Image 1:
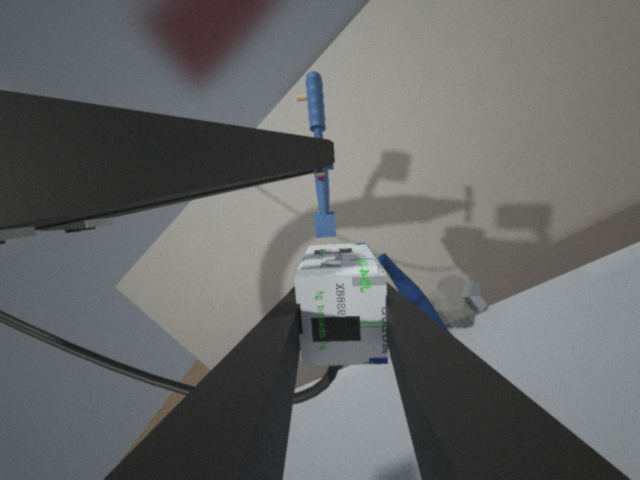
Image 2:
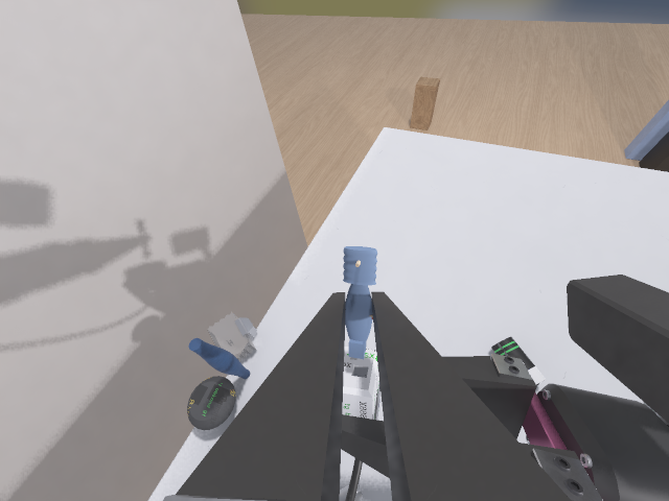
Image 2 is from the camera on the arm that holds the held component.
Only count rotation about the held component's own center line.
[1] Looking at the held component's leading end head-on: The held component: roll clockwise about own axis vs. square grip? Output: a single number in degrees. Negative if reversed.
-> -11.0
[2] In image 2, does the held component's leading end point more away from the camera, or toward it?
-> Away
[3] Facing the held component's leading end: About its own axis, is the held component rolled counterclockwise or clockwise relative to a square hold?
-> Counterclockwise
